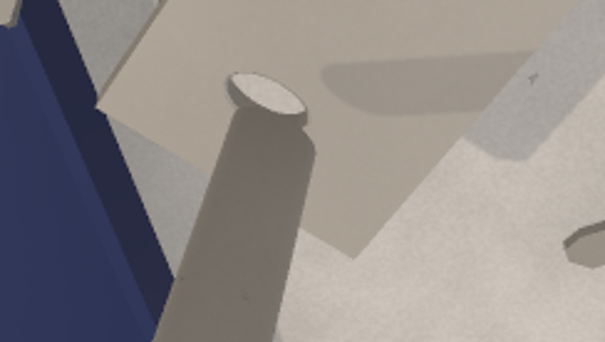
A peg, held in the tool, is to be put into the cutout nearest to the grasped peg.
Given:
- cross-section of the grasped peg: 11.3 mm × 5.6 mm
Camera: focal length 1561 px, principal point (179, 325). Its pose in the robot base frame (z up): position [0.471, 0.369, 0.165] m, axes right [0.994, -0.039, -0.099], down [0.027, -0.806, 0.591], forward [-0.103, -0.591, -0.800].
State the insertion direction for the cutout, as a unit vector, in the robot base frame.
[0.00, 0.00, -1.00]
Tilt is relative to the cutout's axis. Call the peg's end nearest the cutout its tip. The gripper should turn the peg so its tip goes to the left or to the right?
So the tip goes to the left.
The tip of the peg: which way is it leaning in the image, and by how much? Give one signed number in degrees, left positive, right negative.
-4°
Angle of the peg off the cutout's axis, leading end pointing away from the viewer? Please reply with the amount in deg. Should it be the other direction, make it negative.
5
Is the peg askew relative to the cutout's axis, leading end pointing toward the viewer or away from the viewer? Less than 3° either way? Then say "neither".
Away
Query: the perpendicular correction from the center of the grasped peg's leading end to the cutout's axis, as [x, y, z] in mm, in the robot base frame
[-1.6, -2.6, 0.0]
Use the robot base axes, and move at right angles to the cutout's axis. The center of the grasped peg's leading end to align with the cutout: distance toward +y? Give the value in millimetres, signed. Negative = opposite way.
-3
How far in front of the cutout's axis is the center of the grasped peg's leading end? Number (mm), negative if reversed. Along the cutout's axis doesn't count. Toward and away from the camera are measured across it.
3
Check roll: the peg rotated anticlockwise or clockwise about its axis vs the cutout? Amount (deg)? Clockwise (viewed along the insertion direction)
Anticlockwise, 4°
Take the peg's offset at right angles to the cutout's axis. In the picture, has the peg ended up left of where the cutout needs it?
No
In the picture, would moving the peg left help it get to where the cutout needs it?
Yes
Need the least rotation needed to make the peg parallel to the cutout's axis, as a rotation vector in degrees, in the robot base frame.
[5, 4, 0]
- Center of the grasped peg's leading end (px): (274, 135)
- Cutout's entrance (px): (267, 104)
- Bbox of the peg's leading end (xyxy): [232, 106, 315, 164]
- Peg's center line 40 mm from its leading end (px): (227, 298)
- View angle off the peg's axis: 25°
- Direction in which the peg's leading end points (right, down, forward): [0.17, -0.51, 0.84]
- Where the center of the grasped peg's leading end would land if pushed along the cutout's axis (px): (279, 86)
